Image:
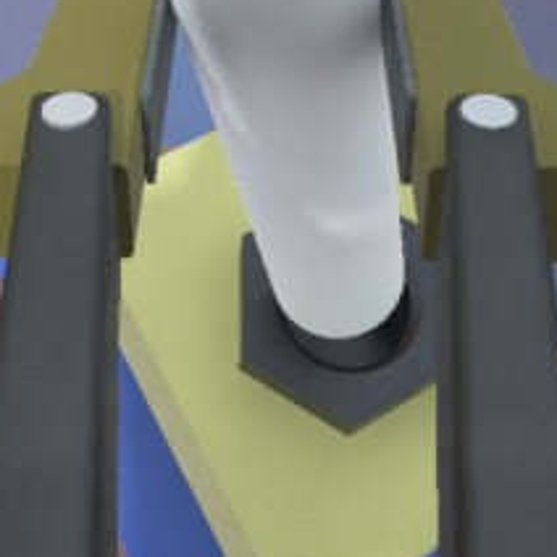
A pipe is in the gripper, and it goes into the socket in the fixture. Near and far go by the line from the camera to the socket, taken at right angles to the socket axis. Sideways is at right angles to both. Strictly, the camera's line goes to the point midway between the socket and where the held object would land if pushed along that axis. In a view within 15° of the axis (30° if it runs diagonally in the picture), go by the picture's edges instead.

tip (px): (337, 271)
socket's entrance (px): (348, 297)
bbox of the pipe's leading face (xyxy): [272, 210, 403, 337]
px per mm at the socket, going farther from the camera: 5.4
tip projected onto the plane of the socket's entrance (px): (328, 294)
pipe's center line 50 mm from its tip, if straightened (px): (386, 142)
